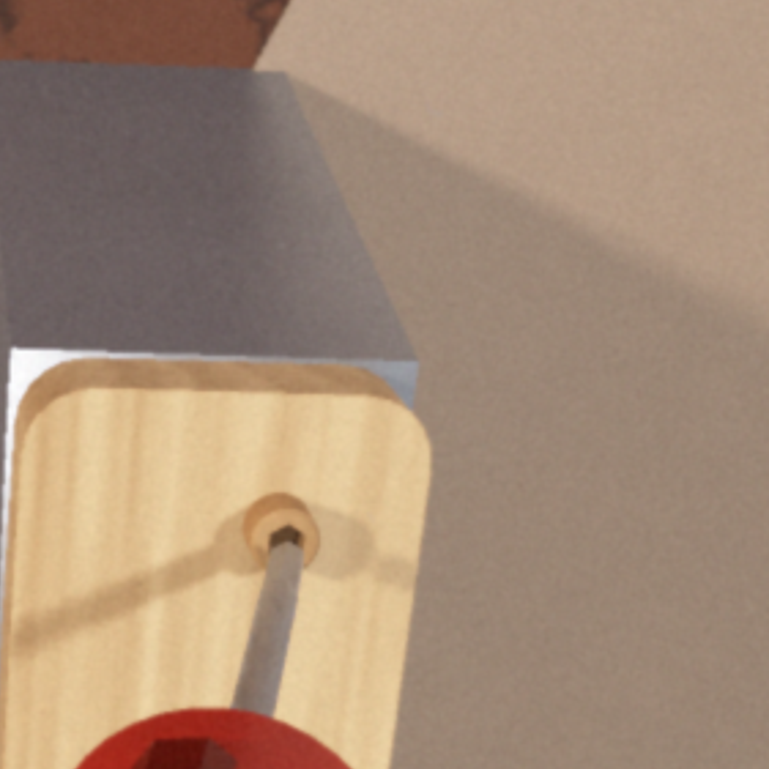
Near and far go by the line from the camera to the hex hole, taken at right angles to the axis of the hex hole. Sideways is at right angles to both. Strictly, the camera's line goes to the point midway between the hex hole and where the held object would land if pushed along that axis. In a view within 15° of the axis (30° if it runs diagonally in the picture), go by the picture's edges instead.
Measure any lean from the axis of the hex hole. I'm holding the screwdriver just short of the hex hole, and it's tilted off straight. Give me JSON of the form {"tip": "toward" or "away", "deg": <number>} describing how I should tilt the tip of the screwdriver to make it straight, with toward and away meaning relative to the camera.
{"tip": "toward", "deg": 8}
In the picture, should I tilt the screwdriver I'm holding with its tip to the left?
Yes
